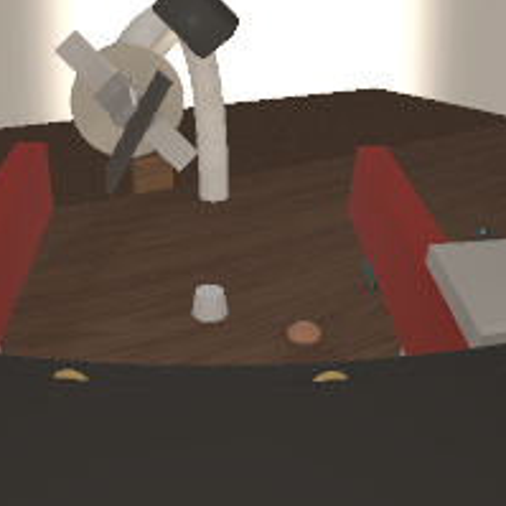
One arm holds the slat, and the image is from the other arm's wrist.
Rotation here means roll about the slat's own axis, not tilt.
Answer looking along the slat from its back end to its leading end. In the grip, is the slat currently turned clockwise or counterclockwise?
Clockwise

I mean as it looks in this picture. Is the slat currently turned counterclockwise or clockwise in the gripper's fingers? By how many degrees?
Counterclockwise, 17 degrees

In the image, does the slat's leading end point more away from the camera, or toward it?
Toward

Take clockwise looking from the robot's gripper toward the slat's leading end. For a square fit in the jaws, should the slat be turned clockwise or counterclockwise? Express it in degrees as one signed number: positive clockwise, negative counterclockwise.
-17
